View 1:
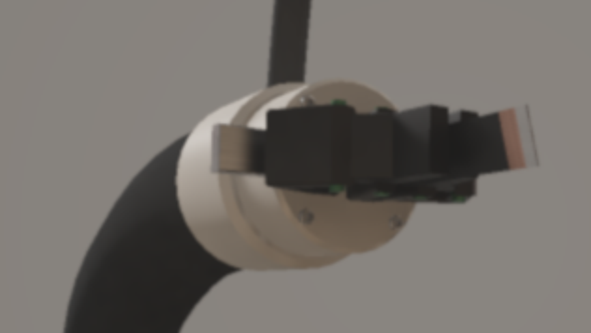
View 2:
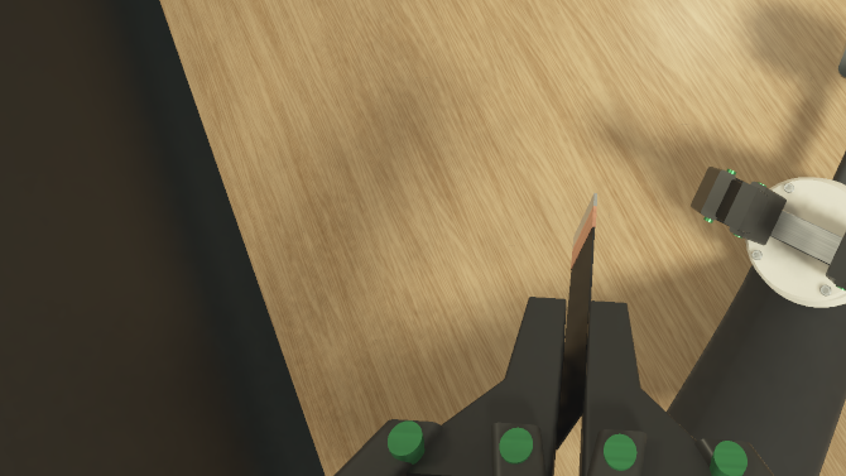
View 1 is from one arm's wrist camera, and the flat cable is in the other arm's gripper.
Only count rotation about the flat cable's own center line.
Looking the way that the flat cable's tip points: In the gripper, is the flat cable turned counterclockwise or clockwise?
Clockwise

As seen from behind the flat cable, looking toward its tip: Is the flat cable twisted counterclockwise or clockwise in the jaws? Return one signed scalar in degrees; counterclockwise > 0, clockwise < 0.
-15

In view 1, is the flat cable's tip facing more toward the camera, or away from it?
Toward

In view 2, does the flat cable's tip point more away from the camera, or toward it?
Away

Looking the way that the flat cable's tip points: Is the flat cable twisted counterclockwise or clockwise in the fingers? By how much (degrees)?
Clockwise, 15°
